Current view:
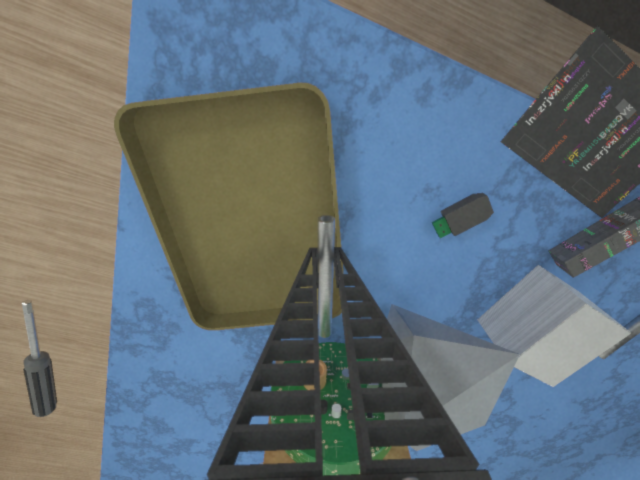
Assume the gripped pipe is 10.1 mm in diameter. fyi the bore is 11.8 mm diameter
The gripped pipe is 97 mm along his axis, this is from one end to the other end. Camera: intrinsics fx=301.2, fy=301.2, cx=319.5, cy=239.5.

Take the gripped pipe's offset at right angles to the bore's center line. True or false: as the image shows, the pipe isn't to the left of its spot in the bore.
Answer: True
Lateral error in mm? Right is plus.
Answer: 5.8 mm
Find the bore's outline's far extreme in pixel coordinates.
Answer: (315,362)
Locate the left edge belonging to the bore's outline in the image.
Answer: (306,368)
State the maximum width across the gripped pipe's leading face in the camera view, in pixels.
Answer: 13
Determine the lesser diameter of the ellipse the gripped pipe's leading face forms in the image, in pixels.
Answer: 11
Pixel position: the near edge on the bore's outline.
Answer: (314,375)
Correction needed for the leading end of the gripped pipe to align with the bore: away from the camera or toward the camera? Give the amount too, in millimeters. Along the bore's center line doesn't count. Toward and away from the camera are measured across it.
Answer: 13.7 mm toward
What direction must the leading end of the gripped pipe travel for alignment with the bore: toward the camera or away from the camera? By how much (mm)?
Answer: 13.7 mm toward
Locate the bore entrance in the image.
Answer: (314,368)
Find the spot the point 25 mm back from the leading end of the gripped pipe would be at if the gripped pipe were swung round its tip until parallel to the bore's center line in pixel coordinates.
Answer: (326,306)
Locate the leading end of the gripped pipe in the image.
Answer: (324,332)
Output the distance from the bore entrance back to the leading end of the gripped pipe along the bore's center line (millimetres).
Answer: 23.2
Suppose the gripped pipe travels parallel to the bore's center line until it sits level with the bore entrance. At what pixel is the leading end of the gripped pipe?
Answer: (323,354)
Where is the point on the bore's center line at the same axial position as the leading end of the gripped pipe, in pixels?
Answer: (315,346)
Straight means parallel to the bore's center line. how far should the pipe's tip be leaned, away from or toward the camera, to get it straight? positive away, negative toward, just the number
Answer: -5°
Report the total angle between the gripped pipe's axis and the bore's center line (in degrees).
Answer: 6
